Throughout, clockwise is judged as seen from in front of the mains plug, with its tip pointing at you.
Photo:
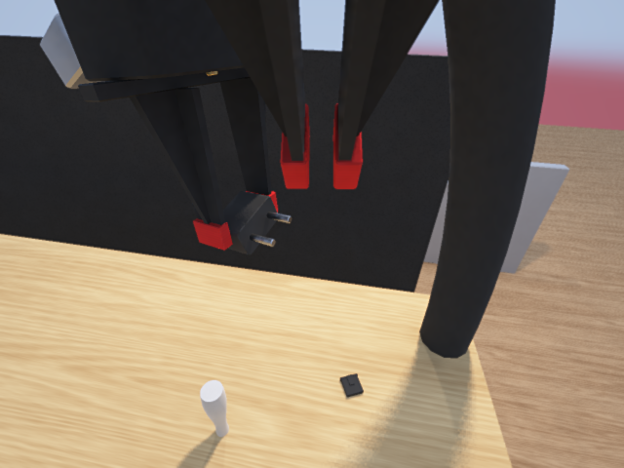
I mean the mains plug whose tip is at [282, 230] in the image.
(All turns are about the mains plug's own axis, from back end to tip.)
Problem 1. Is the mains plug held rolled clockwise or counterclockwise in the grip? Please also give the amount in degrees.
Counterclockwise, 18°
